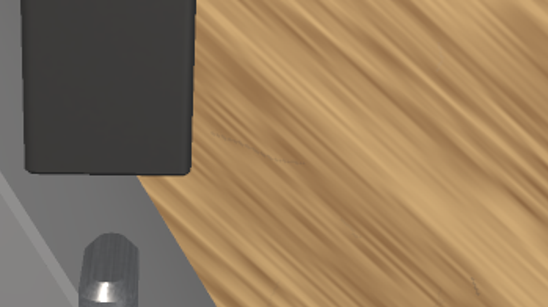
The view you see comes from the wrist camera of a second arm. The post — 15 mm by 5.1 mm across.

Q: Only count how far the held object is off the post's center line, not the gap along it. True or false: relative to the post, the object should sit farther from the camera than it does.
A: False
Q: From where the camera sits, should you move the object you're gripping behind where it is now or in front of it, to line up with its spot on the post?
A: In front
